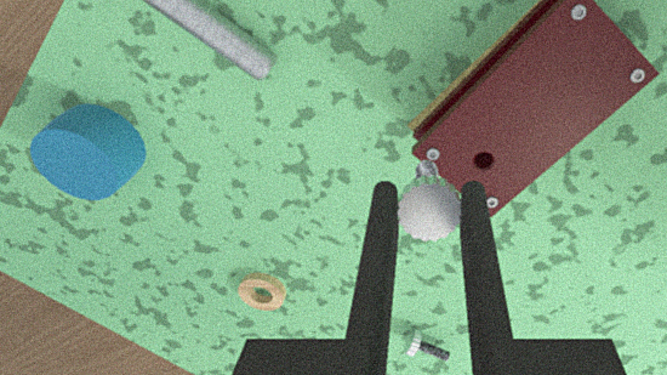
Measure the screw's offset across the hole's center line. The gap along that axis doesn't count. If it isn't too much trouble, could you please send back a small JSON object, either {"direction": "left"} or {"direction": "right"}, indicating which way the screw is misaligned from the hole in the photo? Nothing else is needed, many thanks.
{"direction": "left"}

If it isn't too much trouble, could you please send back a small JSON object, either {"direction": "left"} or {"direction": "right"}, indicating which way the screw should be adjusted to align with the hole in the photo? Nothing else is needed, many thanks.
{"direction": "right"}

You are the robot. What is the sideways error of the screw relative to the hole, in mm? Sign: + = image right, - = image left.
-18 mm

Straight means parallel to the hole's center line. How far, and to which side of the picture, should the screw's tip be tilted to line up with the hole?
3° to the right

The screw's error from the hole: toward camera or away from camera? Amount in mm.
Toward camera, 25 mm.

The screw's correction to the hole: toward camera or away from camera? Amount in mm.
Away from camera, 25 mm.

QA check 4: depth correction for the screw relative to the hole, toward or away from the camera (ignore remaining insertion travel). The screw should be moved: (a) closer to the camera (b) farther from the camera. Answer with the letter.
b

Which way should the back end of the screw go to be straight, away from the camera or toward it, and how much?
Away from the camera, 7 degrees.
